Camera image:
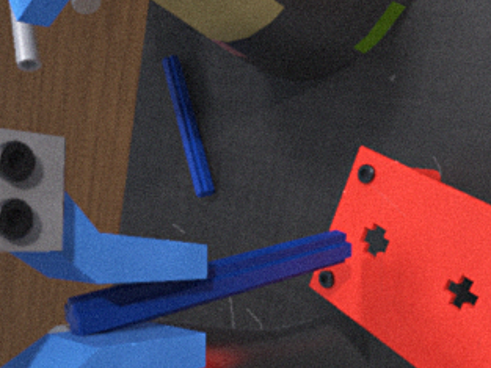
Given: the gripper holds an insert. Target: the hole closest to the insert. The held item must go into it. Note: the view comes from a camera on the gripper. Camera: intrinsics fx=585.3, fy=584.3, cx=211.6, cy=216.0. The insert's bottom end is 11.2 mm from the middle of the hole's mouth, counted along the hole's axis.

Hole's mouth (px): (374, 240)
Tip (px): (341, 245)
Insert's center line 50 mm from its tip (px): (160, 295)
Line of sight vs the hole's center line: 37°
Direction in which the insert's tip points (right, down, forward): [0.83, -0.17, 0.53]
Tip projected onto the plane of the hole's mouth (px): (370, 244)
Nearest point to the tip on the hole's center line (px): (345, 241)

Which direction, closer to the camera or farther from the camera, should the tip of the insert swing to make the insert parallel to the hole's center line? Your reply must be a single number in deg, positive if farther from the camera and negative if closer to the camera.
6

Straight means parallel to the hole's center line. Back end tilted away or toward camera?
away

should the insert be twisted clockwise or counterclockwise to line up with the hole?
clockwise

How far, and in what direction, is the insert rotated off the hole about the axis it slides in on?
12 degrees counterclockwise

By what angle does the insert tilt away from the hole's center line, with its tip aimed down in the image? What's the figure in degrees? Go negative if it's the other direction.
-10

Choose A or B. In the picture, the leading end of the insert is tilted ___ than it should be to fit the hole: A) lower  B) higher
B

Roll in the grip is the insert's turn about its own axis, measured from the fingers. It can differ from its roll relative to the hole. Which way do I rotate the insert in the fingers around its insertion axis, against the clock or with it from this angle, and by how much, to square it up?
Against the clock, 15°

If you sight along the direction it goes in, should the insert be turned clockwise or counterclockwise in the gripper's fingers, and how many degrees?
Counterclockwise, 15 degrees

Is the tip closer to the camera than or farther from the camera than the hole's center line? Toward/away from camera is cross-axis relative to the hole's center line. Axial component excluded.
Farther

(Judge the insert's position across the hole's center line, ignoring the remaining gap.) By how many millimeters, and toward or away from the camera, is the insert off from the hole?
1.2 mm away from the camera.

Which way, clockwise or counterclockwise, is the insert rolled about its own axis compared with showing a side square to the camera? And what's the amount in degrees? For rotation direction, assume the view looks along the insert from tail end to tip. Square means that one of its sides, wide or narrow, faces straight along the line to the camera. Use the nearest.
Clockwise, 27°
